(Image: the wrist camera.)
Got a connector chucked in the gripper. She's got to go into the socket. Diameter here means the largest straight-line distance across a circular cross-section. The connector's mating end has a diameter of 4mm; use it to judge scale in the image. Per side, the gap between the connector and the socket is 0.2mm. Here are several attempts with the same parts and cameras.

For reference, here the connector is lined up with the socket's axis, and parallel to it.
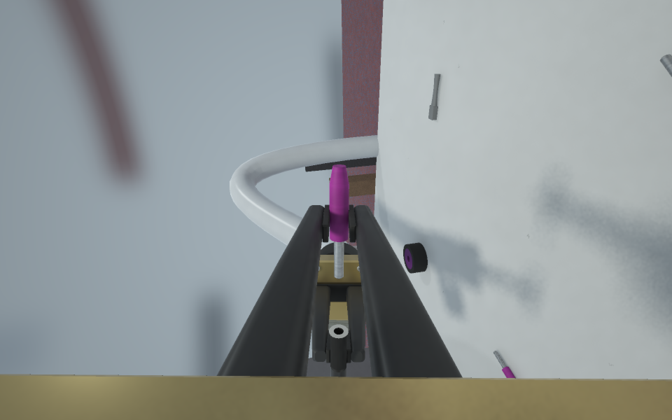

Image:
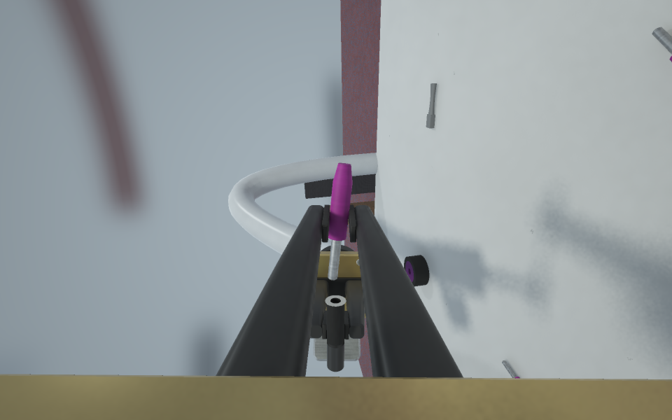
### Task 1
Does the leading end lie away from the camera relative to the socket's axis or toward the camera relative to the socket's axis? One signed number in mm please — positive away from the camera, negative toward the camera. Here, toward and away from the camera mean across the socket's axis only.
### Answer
0

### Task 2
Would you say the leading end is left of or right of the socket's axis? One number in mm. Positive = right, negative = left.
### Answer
-1

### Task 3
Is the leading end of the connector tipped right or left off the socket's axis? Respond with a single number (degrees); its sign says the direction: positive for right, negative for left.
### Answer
-6
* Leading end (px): (332, 278)
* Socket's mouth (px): (335, 300)

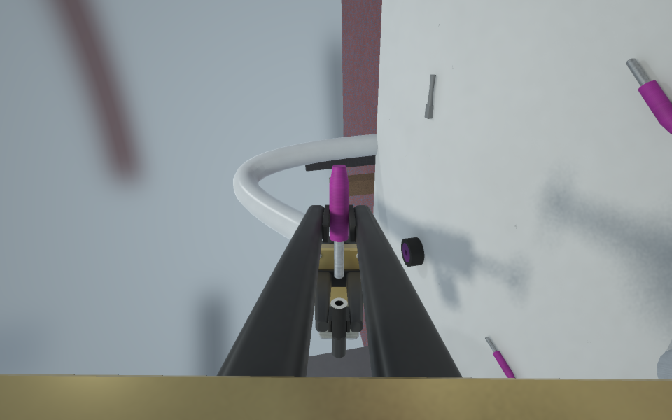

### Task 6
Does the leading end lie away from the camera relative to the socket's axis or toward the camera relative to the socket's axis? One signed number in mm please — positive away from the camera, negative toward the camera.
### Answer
-20

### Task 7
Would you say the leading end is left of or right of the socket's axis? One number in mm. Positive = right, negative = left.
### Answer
0

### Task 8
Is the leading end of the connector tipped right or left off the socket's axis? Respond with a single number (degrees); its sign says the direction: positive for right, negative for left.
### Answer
0
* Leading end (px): (338, 277)
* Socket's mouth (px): (339, 303)

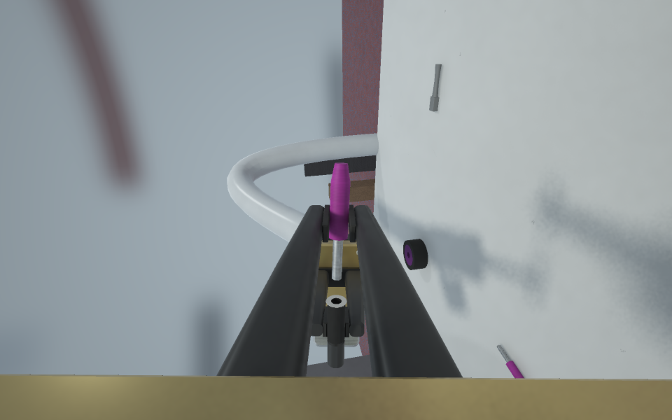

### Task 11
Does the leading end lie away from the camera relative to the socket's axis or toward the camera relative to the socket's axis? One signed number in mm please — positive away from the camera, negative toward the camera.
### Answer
0

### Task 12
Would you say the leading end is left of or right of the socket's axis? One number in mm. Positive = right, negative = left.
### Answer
0

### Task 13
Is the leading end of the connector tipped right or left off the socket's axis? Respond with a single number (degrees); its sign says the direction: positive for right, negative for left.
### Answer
-2
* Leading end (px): (336, 279)
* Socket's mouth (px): (336, 301)

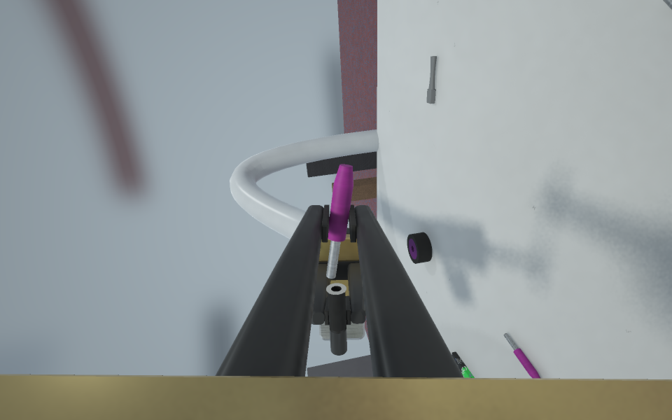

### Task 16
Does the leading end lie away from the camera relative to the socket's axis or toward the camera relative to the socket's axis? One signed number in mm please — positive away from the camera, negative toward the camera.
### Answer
-1

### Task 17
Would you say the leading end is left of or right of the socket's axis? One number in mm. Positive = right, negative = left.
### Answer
-2

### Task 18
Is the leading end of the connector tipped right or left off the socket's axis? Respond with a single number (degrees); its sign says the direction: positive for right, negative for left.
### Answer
-9
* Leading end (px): (330, 277)
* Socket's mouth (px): (336, 288)

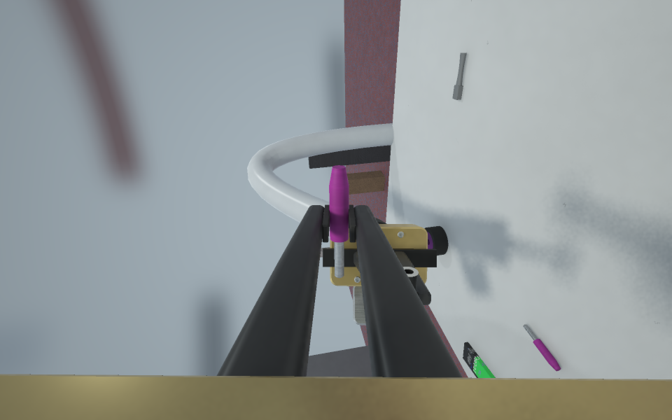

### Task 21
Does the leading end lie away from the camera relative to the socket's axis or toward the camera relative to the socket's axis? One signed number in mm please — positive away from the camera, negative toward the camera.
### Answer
-15

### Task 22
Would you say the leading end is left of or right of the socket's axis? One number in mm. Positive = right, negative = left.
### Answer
-30
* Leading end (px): (339, 276)
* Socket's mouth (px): (408, 271)
